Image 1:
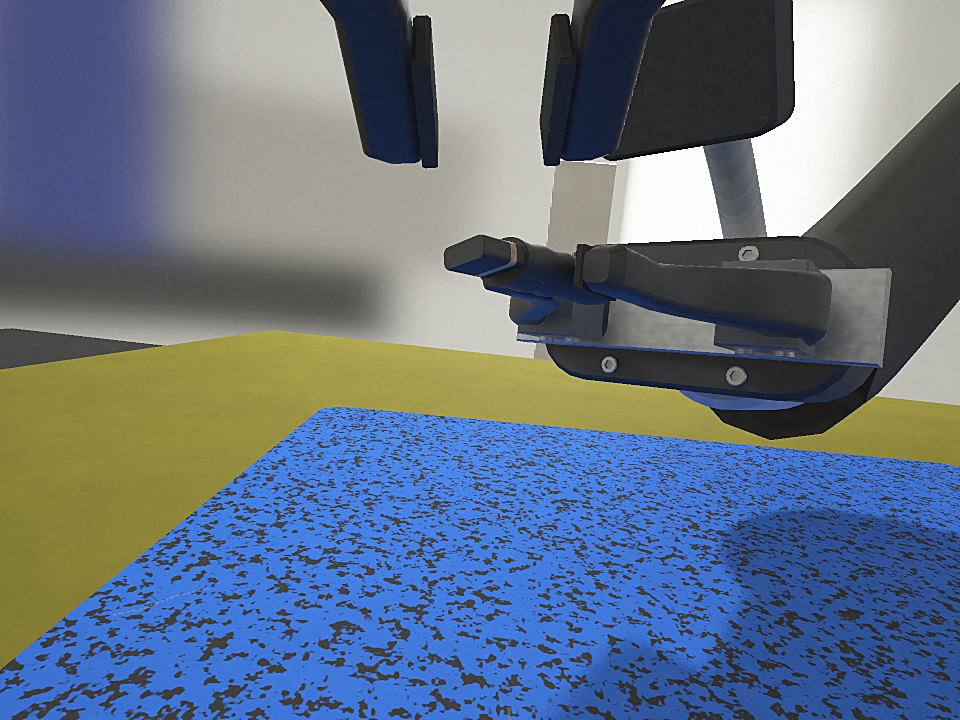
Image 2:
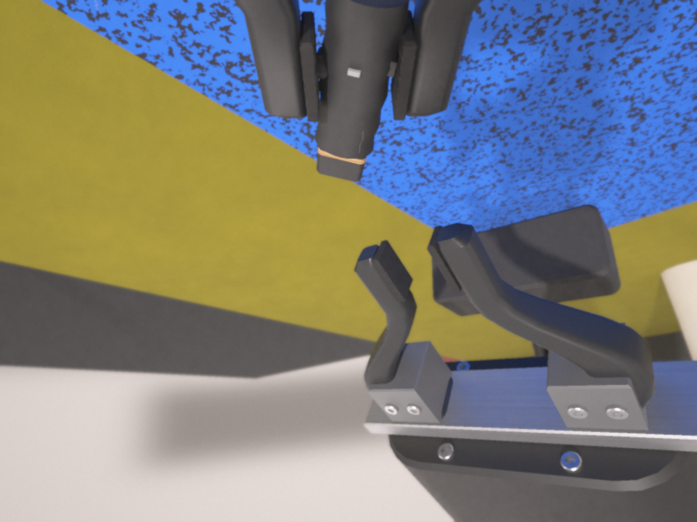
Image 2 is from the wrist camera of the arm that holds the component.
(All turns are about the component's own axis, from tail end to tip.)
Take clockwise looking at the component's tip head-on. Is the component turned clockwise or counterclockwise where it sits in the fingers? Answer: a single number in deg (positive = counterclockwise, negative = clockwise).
+12

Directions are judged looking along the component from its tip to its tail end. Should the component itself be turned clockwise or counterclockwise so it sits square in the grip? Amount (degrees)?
Clockwise, 12 degrees
